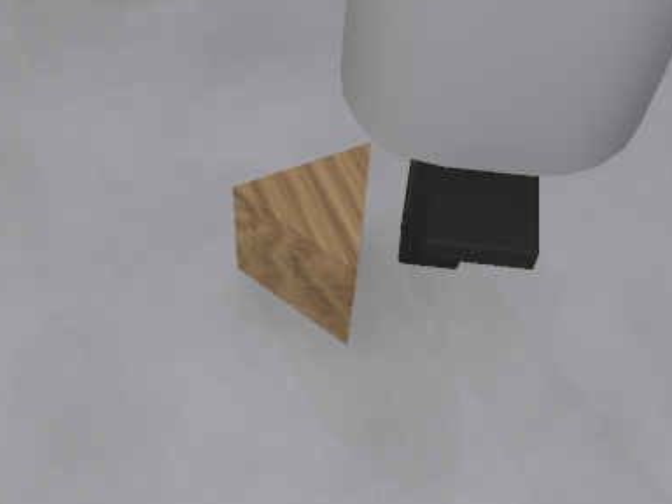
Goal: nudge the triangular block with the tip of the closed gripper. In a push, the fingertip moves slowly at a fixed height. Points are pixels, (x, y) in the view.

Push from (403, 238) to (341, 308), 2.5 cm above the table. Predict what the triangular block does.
It slides, and turns clockwise by about 25° (seen from above).
